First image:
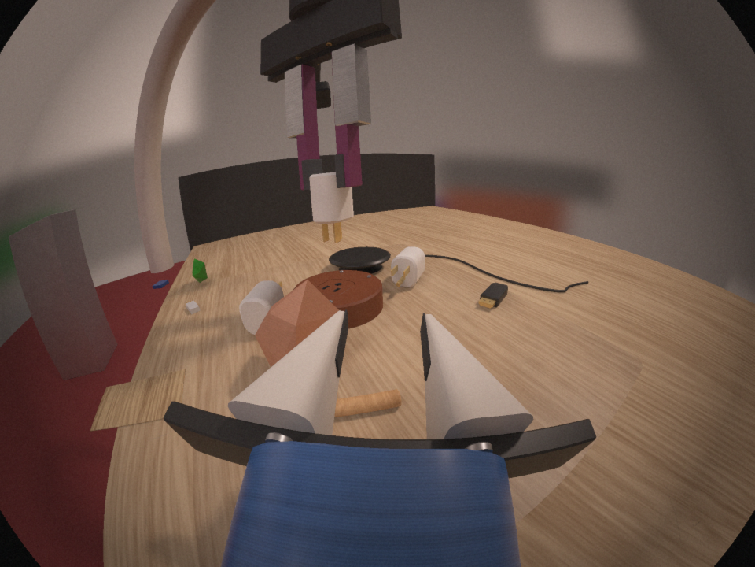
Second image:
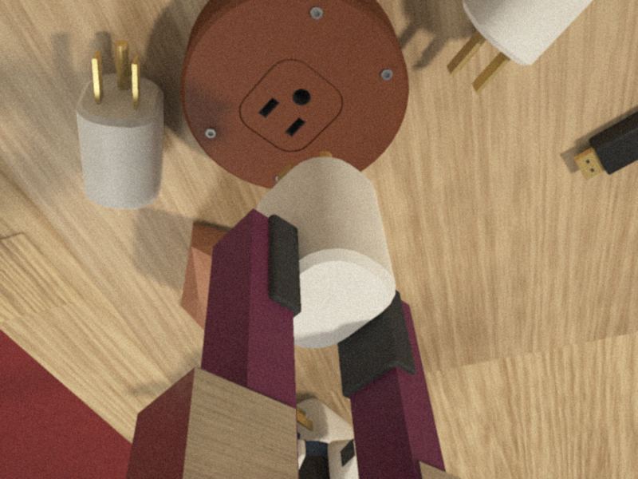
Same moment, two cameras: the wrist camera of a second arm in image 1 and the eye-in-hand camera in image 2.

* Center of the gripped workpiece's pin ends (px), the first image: [335, 240]
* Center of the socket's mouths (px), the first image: [334, 286]
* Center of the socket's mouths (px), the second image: [291, 108]
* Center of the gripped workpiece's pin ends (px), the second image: [311, 168]
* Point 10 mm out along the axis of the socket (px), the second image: [291, 122]
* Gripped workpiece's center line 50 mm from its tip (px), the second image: [322, 283]
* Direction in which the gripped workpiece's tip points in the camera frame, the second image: [-0.08, -0.68, 0.73]
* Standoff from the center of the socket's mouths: 42 mm
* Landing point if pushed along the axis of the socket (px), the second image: [305, 101]
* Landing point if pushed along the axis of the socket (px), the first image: [340, 284]
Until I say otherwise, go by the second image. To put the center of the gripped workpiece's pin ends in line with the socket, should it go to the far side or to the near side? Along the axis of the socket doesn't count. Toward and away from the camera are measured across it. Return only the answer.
Far side
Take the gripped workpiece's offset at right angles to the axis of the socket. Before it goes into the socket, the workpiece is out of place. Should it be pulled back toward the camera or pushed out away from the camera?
Pushed out
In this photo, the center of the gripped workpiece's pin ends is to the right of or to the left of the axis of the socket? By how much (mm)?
Right, 6 mm
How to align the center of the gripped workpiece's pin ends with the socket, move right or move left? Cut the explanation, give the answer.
Left
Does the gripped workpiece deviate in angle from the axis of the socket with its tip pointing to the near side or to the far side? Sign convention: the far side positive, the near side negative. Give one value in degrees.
1
